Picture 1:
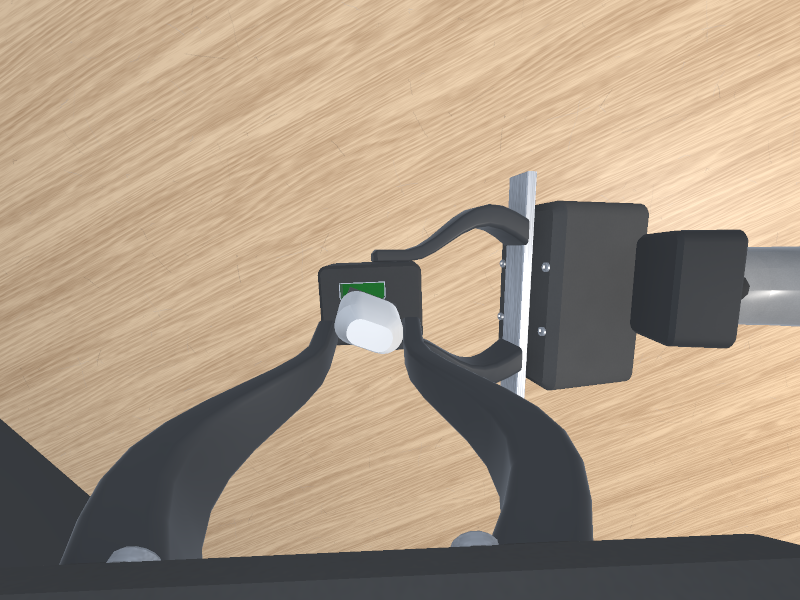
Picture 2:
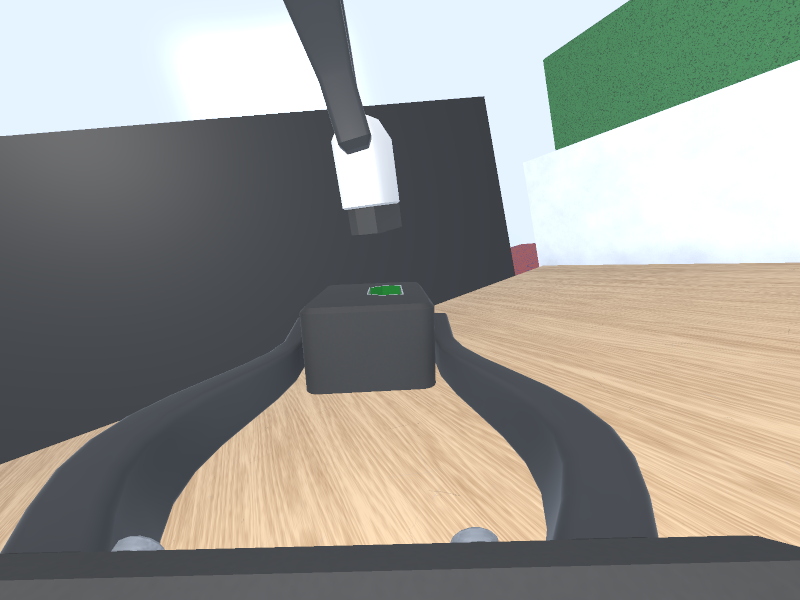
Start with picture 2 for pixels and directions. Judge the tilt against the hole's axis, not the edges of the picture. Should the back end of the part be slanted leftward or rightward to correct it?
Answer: It should be slanted rightward.
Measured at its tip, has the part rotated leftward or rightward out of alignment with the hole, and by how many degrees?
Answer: Rightward, 6°
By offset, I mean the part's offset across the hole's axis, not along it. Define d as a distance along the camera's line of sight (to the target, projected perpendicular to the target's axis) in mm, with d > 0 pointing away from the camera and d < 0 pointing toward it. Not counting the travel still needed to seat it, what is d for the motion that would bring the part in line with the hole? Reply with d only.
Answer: 4.4
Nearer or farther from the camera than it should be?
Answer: nearer
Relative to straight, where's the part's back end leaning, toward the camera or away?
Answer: It's leaning toward the camera.
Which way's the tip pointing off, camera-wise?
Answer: Away from the camera.
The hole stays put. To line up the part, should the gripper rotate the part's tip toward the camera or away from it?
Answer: Rotate the tip 5° toward the camera.
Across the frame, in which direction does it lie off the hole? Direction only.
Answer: left
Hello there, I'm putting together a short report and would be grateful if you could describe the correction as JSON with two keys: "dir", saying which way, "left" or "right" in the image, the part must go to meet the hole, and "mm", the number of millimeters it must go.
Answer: {"dir": "right", "mm": 2.2}
